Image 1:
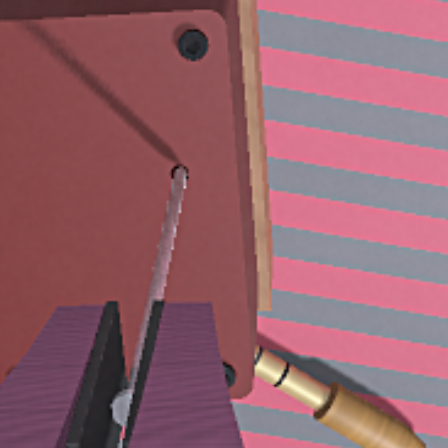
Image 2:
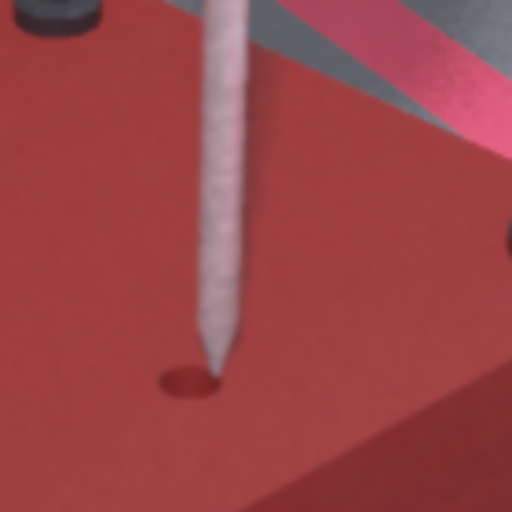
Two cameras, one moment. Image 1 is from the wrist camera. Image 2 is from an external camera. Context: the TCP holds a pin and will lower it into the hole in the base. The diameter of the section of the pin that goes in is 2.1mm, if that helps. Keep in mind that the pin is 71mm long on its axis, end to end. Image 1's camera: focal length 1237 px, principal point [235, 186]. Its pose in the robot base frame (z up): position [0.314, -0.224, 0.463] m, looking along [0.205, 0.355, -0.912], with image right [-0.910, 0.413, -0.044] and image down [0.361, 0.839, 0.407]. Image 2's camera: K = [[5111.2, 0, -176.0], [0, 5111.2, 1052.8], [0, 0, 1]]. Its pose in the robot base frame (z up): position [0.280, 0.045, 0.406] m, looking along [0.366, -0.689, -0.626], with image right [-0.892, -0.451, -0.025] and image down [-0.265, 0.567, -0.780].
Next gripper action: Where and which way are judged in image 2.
Move the pin 1 mm to the left and 1 mm nearer to the camera. Then guide it straight in.
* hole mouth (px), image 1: [179, 173]
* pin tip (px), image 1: [182, 166]
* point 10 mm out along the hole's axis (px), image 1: [174, 198]
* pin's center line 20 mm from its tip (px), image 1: [171, 218]
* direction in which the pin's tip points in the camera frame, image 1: [0.04, -0.41, 0.91]
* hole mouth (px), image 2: [190, 382]
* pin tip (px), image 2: [216, 374]
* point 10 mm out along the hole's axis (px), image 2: [194, 203]
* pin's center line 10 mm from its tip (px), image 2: [220, 194]
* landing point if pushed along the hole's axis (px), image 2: [216, 376]
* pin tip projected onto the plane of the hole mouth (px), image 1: [182, 166]
